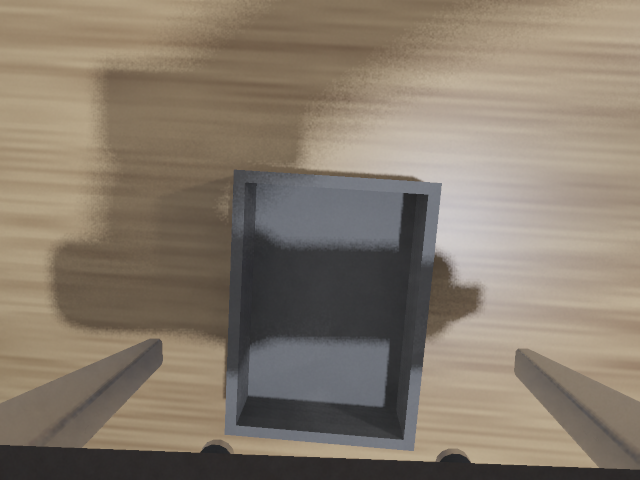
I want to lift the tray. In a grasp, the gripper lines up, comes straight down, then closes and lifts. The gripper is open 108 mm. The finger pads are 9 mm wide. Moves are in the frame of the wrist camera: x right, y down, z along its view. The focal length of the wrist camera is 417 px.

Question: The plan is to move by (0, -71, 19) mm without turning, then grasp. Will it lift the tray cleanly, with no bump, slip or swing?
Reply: No

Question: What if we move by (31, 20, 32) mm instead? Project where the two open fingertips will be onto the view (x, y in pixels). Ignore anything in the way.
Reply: (274, 380) and (558, 389)

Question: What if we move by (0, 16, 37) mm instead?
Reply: (197, 365) and (470, 373)
